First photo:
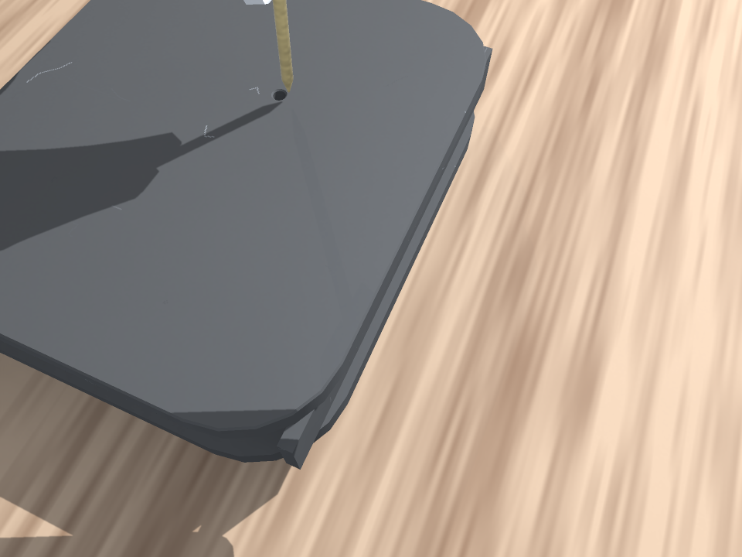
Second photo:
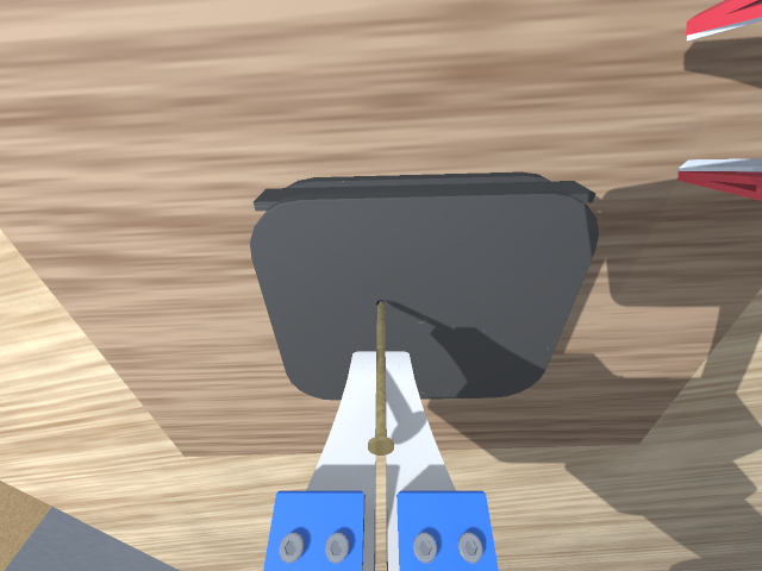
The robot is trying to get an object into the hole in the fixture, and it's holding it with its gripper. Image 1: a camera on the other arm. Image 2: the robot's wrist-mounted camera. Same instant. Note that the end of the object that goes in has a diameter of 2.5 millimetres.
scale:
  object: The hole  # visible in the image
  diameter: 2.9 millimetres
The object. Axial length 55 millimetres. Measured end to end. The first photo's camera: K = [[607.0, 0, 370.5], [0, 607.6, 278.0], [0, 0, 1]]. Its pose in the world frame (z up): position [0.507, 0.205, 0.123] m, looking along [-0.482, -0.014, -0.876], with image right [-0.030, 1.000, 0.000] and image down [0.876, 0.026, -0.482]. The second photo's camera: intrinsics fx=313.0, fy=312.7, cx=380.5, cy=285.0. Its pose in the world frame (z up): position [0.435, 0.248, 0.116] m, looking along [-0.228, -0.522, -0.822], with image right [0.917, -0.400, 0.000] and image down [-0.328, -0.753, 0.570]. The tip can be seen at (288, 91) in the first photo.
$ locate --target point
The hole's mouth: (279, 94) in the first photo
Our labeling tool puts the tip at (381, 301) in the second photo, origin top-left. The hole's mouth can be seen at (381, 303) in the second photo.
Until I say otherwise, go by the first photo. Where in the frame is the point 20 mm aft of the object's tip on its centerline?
(280, 14)
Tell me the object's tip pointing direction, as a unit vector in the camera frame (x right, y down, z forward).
[-0.04, 0.46, 0.89]
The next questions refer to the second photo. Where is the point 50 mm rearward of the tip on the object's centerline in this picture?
(381, 427)
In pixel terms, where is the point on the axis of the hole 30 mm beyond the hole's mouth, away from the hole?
(380, 367)
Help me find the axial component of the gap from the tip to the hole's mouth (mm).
2 mm
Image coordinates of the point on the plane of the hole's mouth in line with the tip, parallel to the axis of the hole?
(381, 297)
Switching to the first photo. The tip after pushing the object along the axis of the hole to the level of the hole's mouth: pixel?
(289, 98)
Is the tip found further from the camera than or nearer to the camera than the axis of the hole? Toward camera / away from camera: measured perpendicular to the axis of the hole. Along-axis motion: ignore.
Nearer
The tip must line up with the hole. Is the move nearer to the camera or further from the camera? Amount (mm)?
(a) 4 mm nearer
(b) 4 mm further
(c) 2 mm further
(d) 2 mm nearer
c
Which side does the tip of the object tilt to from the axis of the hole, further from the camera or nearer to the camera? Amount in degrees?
Further, 2°
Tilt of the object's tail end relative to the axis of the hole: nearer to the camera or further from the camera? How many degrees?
Nearer, 2°
